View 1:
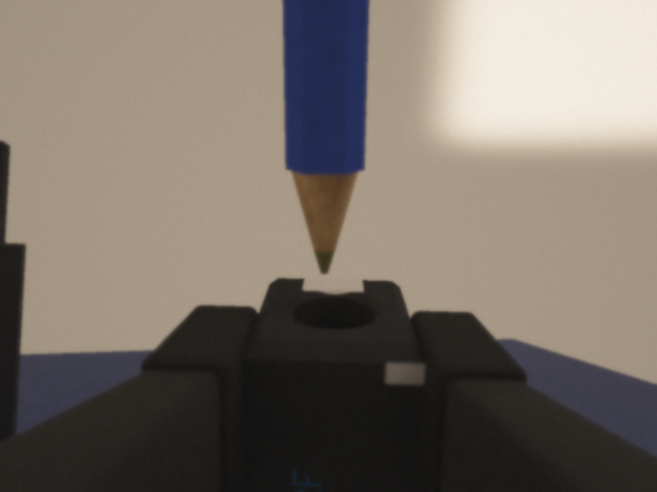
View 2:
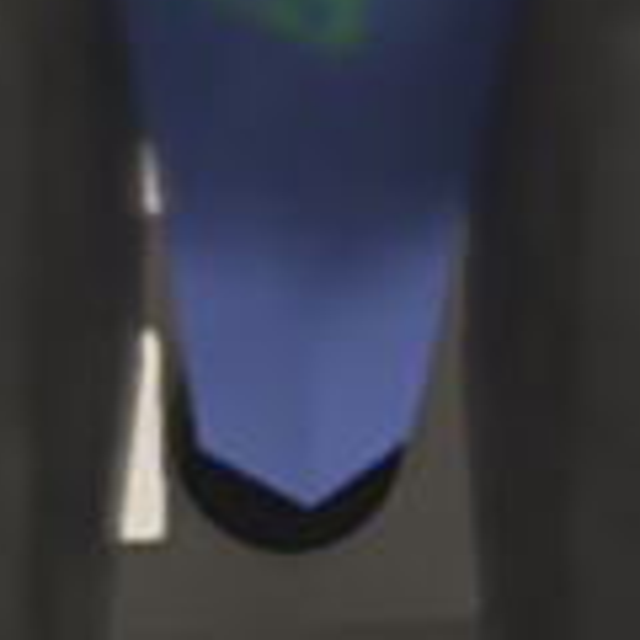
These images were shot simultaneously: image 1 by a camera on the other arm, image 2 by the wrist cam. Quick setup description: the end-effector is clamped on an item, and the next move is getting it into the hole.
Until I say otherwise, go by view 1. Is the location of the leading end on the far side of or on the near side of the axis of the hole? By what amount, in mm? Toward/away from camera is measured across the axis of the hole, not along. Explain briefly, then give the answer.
Leading end at [324, 273], hole at [334, 307]
Gap along the axis ≈ 5.4 mm
Pushed straight in, it lands at [323, 309]
Its miss has a component of 1.4 px to the near side
Scale that way ≈ 2.86 px/mm
Offset = 1.4 / 2.86 = 0.5 mm
So: near side, 0.5 mm

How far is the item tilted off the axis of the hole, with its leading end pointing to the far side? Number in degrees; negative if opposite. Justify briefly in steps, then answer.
If it were straight, the item would be seen about 70° from end-on
It's seen about 70° from end-on
Its back end leans 70 - 70 = 0°
So: 0

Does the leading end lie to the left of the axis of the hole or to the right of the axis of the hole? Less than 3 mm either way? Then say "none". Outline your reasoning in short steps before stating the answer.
Leading end at [324, 273], hole at [334, 307]
Gap along the axis ≈ 5.4 mm
Pushed straight in, it lands at [323, 309]
Its miss has a component of 10.5 px left
Scale that way ≈ 7.08 px/mm
Offset = 10.5 / 7.08 = 1.5 mm
So: none

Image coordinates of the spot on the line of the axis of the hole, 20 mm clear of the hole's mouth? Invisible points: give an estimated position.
[337, 166]

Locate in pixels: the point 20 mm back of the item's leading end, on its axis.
[325, 124]

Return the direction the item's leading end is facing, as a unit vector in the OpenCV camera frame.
[-0.01, 0.96, 0.28]

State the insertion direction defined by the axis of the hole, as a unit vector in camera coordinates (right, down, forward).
[-0.02, 0.96, 0.27]

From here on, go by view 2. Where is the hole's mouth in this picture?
[287, 420]

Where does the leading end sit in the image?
[300, 432]

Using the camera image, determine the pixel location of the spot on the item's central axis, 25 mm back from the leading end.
[302, 326]

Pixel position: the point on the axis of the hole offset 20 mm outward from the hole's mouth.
[286, 336]

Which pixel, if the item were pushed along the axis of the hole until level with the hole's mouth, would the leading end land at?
[299, 451]

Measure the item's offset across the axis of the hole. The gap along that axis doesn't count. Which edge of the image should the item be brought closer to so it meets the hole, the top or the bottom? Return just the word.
top

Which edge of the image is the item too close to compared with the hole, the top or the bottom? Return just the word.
bottom
